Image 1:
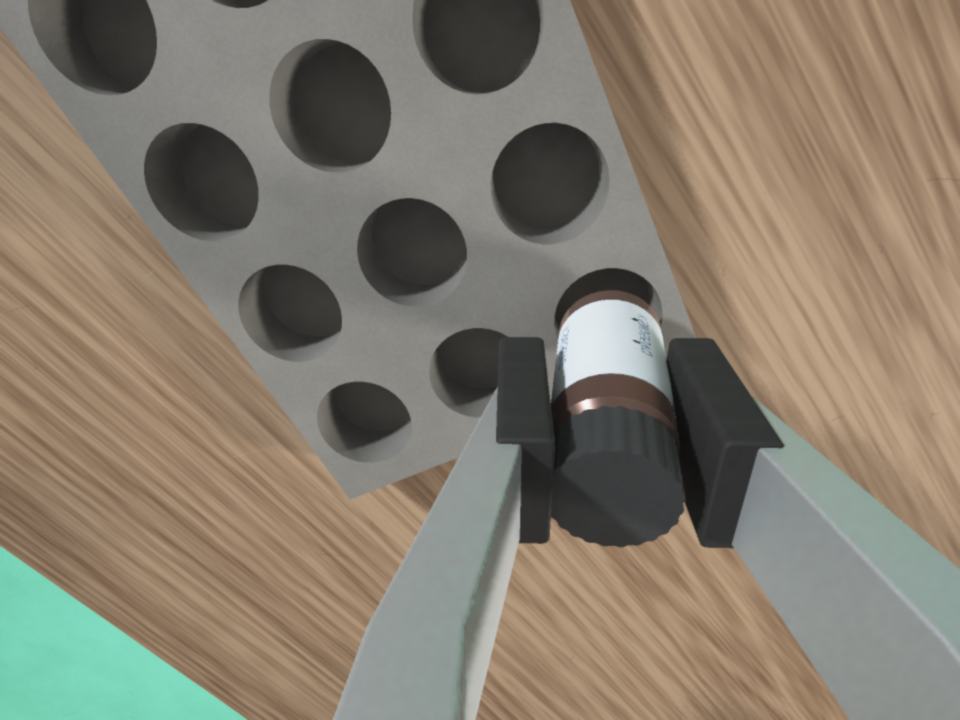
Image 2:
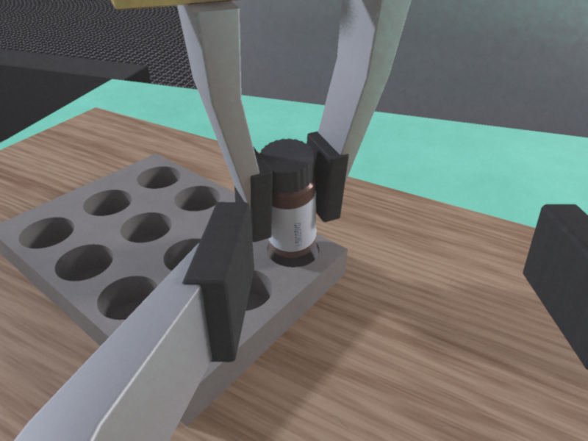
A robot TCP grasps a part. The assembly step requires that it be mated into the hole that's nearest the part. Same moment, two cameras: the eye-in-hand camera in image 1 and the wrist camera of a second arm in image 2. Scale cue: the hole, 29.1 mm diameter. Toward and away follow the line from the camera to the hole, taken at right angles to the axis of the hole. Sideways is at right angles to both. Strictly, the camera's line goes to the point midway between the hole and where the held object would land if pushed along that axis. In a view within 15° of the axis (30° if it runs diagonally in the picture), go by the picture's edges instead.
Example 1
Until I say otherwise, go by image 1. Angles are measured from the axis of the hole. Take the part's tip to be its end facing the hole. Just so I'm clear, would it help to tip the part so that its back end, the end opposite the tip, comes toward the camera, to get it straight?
Yes
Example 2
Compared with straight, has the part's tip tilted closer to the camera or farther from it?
Closer to the camera.
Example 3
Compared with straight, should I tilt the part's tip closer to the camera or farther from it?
Farther from the camera.
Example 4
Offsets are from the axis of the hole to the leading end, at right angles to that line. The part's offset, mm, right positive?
-1 mm
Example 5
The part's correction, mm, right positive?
1 mm
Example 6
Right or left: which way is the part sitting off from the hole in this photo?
left
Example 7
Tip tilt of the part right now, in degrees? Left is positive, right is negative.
-10°
